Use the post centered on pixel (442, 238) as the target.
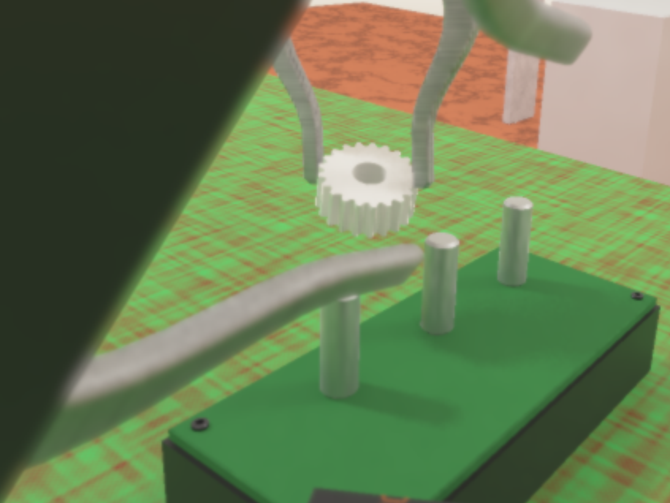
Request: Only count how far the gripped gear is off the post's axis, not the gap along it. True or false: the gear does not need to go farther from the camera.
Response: True
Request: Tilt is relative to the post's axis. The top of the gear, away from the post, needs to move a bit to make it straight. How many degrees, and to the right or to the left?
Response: 6° to the left
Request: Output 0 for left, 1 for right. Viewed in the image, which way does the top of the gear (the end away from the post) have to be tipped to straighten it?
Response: 0
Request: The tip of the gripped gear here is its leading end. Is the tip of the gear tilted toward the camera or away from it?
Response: away
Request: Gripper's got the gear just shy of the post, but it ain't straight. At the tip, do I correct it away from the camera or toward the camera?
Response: Toward
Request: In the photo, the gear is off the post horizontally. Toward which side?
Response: The left side
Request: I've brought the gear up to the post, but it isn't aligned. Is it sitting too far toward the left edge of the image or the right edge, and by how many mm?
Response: The left edge, 24.4 mm
